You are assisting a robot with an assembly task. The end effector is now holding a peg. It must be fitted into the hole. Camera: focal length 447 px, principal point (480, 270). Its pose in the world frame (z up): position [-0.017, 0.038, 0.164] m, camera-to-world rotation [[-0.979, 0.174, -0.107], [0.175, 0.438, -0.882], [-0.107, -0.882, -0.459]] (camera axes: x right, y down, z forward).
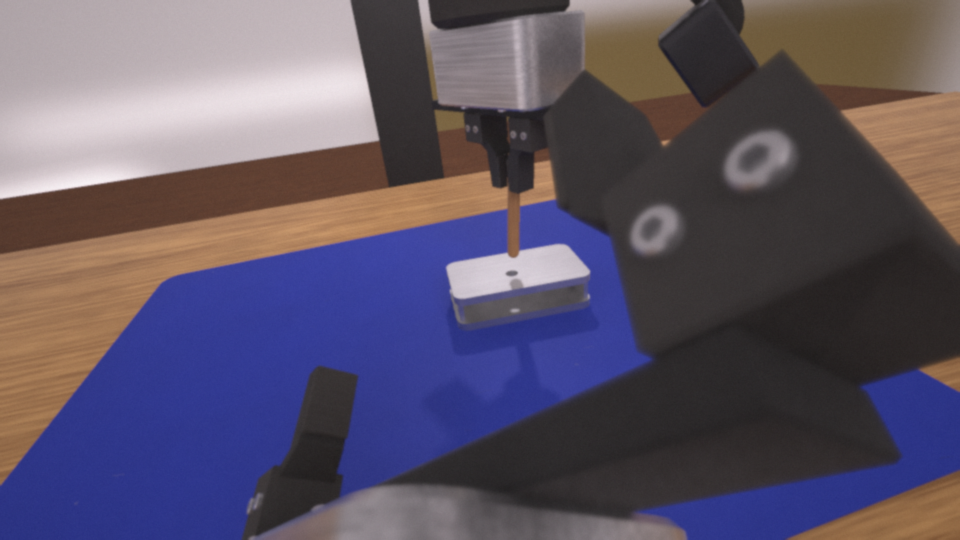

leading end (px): (513, 257)
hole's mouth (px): (511, 273)
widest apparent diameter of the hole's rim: 13 px
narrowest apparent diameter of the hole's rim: 6 px
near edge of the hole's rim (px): (512, 276)
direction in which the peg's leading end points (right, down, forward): [0.02, 0.91, 0.40]
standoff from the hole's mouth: 11 mm
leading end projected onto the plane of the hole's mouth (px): (514, 272)
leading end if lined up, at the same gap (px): (510, 258)
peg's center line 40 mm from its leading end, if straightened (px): (508, 198)
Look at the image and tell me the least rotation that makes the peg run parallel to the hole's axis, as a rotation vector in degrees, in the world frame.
[-3, 5, 0]
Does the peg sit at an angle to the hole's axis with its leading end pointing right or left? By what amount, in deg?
left, 5°
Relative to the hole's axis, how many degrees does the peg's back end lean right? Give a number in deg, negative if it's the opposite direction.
+5
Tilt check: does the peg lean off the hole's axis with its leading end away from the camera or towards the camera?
towards
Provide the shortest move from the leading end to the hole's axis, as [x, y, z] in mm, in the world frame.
[2.1, 1.0, 0.0]
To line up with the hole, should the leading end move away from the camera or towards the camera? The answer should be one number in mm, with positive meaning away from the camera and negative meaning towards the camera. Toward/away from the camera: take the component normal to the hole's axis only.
-1
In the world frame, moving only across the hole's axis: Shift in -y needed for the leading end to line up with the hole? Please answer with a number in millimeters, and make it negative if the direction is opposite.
-1
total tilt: 6°
